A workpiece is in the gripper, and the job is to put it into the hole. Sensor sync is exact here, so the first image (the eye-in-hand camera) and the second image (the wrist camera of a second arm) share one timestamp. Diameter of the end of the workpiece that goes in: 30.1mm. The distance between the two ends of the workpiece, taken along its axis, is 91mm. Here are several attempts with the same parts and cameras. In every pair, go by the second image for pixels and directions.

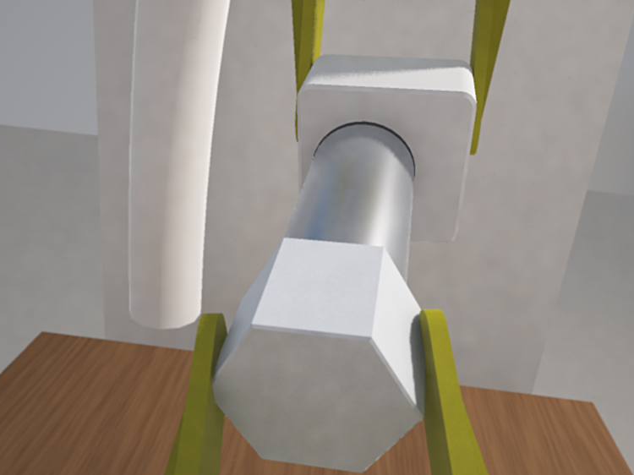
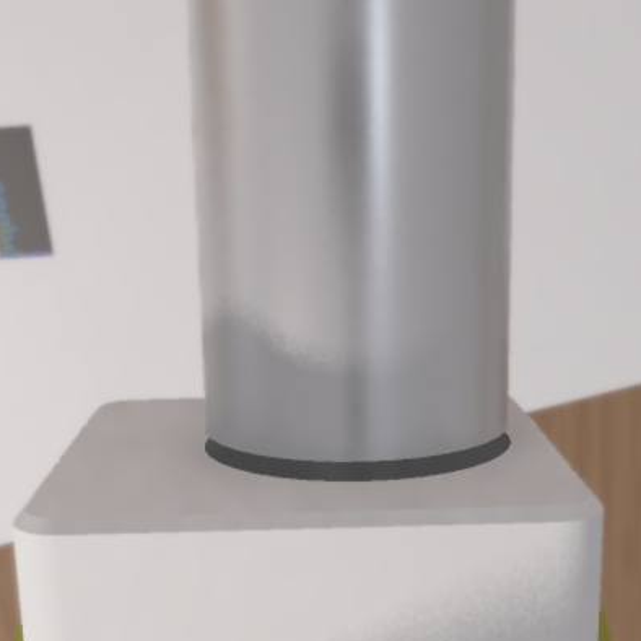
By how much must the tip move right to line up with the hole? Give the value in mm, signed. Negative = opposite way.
0

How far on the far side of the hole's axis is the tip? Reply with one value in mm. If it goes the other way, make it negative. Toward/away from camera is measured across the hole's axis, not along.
0
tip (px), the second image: [355, 422]
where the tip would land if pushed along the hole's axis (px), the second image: [355, 440]

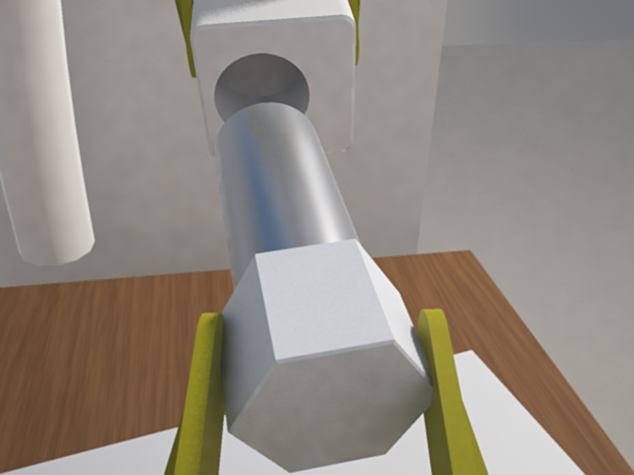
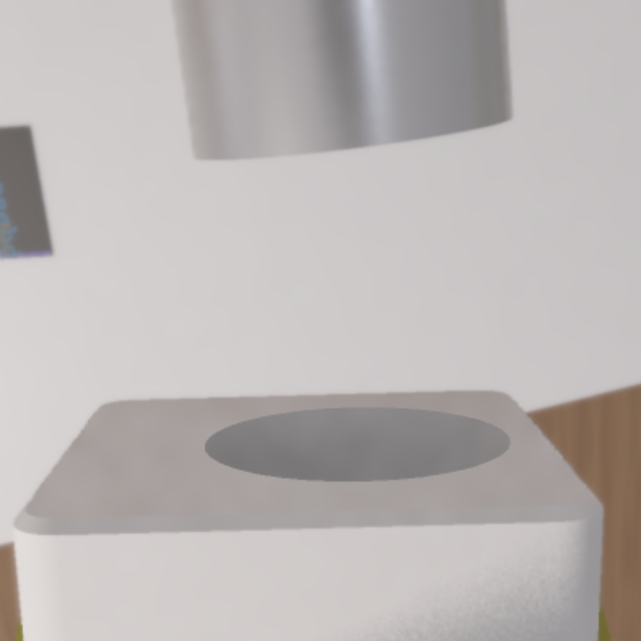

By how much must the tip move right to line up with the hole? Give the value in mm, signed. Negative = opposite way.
0

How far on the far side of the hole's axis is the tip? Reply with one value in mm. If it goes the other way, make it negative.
0
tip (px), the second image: [351, 136]
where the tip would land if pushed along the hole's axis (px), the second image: [356, 440]
